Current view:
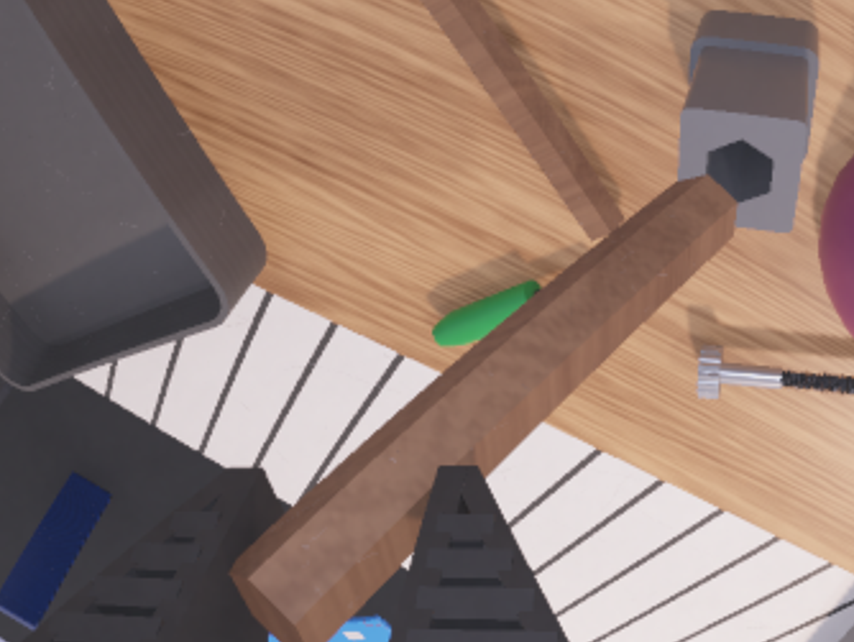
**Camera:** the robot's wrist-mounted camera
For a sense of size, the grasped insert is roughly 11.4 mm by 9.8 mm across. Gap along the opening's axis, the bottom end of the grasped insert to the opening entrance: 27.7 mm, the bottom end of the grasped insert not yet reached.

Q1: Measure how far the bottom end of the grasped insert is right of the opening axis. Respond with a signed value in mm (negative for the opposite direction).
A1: -4.1

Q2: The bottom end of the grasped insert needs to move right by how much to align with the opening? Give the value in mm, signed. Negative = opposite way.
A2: 4.1
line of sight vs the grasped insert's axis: 39°
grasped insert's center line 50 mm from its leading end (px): [477, 411]

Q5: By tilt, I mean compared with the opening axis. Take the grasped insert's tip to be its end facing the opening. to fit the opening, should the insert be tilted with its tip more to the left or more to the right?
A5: left
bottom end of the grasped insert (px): [704, 208]
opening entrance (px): [739, 172]
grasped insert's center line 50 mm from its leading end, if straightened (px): [646, 471]
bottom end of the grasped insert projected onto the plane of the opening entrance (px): [723, 124]

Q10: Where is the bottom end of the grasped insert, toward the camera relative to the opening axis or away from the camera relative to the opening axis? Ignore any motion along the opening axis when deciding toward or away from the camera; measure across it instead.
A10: toward

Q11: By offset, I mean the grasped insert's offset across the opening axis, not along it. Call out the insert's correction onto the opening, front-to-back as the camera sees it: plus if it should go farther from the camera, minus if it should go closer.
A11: +8.7 mm
